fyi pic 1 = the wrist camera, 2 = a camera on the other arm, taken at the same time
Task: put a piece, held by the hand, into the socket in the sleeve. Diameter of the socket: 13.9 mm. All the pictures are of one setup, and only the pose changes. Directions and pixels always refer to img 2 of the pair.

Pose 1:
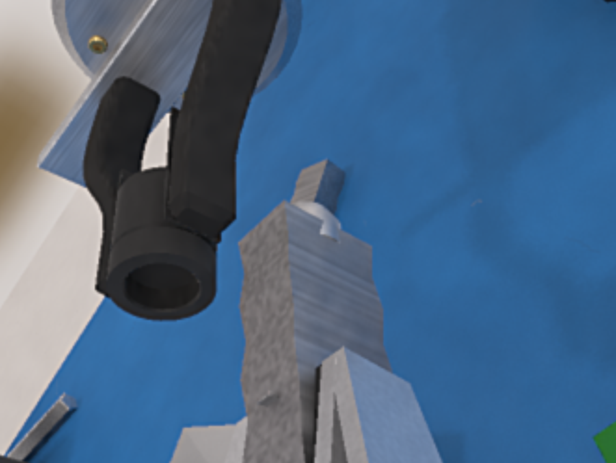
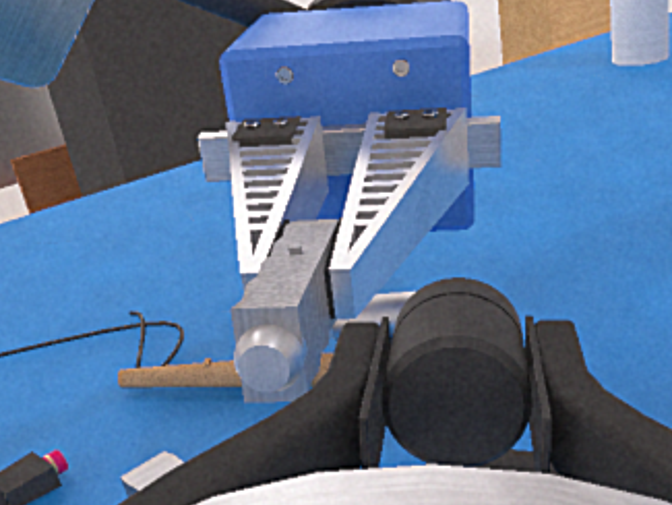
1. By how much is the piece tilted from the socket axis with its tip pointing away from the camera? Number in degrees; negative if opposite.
0
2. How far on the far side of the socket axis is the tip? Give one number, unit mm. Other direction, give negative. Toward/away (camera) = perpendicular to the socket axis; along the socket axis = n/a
17.0

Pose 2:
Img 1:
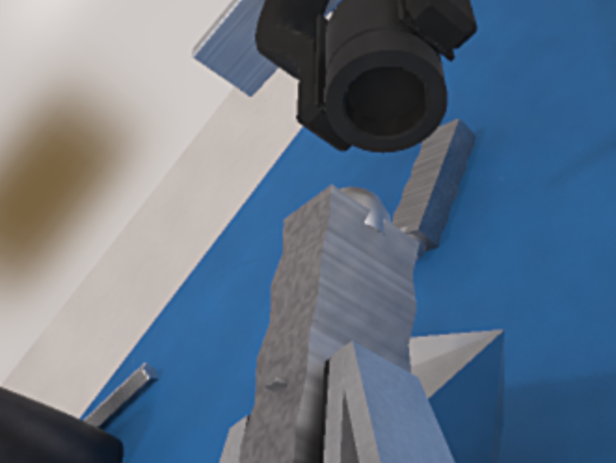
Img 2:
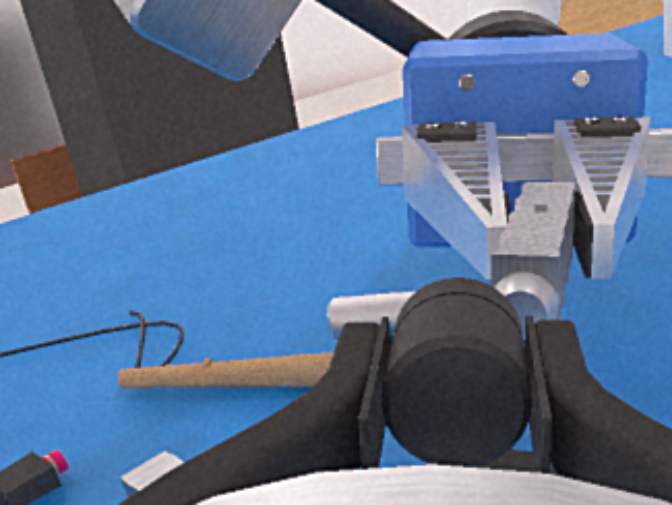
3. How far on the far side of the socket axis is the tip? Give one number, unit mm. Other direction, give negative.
2.8

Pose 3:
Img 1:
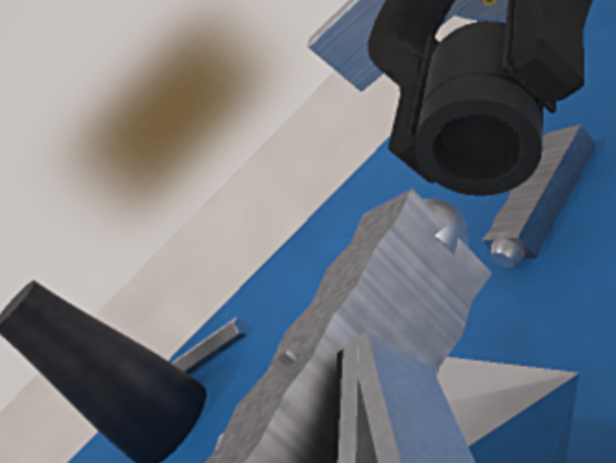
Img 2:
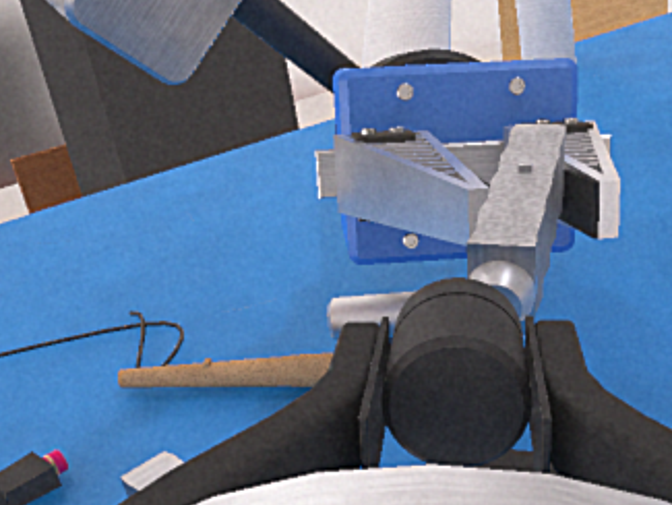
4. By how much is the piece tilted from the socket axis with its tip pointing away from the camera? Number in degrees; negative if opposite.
11
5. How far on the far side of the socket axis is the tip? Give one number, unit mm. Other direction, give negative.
-0.2

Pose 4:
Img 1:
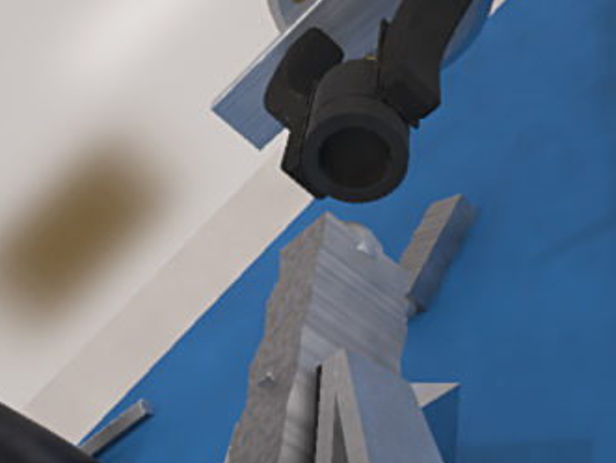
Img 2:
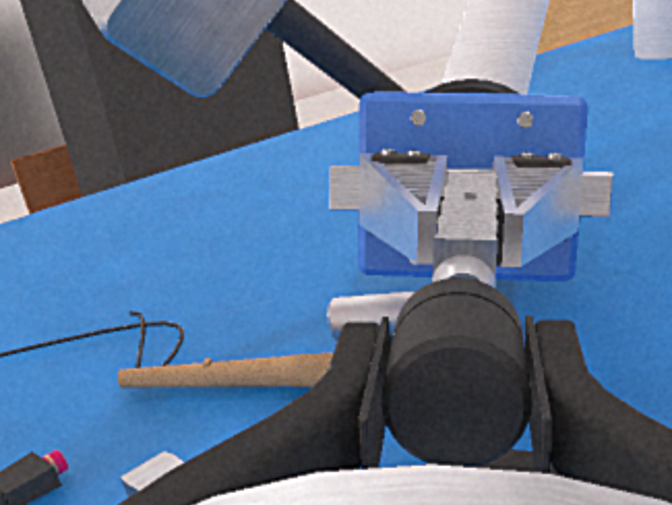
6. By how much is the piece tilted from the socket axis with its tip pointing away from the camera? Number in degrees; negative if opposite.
0
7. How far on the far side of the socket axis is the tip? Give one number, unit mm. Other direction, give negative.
1.6

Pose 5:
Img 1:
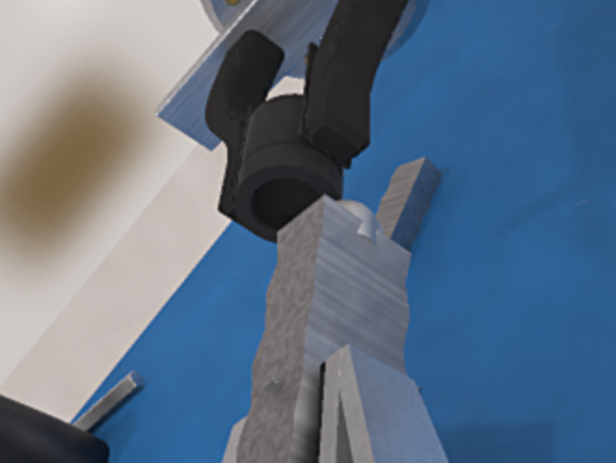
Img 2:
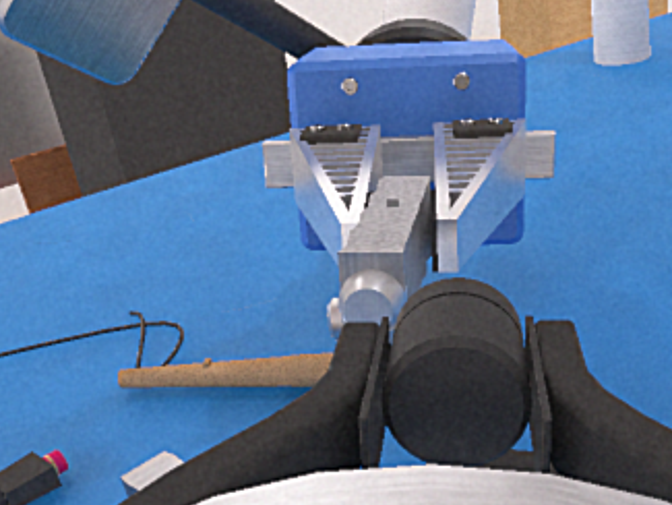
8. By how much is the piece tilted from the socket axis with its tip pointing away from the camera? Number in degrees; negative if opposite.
2
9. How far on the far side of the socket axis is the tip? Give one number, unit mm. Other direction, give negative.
4.0

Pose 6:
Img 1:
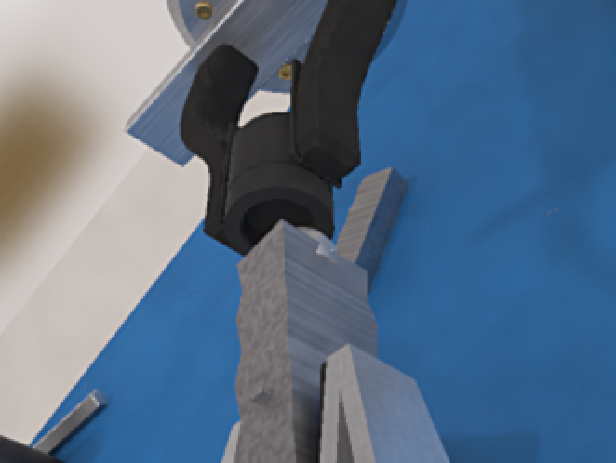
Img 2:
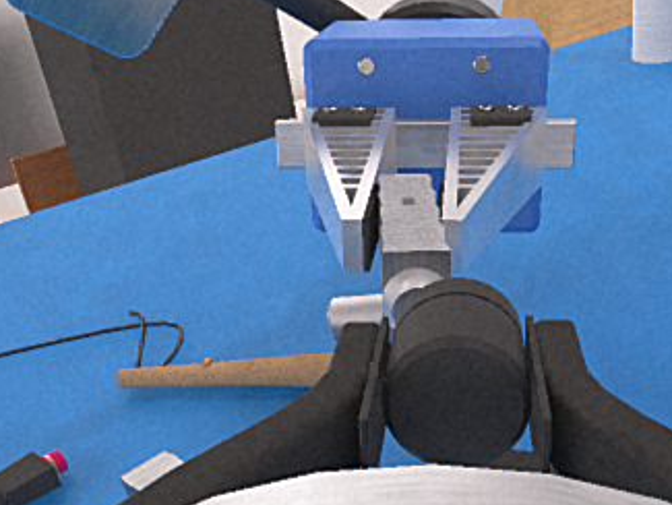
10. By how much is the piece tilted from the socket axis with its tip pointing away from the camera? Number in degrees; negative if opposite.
0
